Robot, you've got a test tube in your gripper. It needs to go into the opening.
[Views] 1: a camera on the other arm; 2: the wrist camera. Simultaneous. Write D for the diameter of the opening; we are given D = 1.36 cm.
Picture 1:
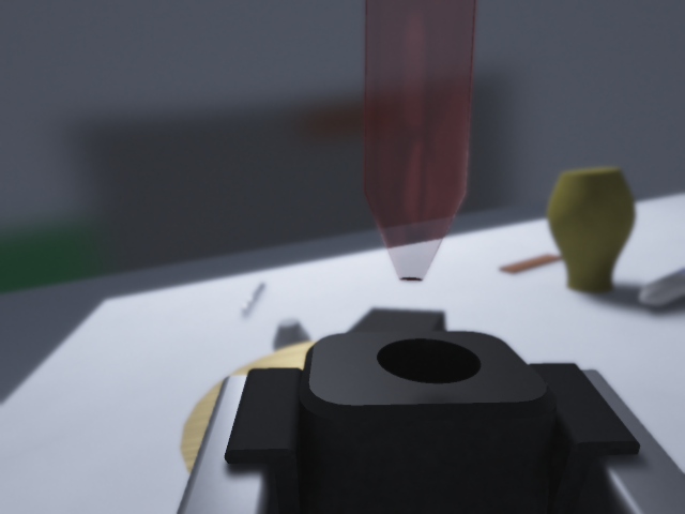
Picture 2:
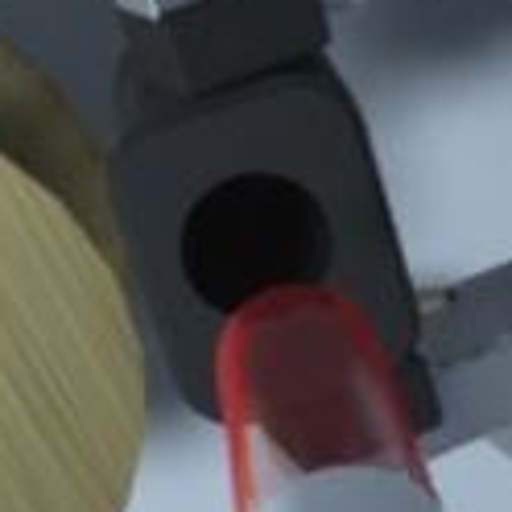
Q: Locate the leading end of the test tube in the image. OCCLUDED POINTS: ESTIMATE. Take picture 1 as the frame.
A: (411, 280)
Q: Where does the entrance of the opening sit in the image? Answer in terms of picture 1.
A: (427, 358)
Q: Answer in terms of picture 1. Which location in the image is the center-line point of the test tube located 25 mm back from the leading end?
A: (417, 67)
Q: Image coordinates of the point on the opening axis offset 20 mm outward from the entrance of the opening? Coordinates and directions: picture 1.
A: (432, 207)
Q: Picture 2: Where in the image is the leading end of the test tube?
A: (286, 313)
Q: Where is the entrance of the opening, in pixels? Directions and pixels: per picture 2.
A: (256, 247)
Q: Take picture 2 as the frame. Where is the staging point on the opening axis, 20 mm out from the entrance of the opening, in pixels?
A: (274, 325)
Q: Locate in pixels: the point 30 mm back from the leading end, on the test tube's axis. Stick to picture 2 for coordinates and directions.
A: (324, 468)
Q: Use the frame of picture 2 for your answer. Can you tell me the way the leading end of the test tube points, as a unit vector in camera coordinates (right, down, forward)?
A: [-0.05, -0.32, 0.95]
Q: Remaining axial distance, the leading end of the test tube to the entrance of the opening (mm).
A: 11.0 mm
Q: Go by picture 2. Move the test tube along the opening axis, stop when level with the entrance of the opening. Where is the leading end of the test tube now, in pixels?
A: (275, 271)
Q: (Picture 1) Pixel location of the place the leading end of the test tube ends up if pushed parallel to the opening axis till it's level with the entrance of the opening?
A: (409, 361)
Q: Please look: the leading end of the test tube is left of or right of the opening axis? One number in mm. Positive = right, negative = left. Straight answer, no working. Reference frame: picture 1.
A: -2.4
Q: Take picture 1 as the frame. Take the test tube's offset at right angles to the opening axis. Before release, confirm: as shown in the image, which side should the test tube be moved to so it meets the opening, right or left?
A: Right
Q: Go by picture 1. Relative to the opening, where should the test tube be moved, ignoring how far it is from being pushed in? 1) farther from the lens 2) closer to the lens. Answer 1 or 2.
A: 1
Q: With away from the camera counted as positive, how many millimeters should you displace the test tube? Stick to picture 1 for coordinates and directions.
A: 1.4 mm
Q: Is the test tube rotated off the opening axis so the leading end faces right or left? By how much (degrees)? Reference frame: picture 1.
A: left, 0.4°
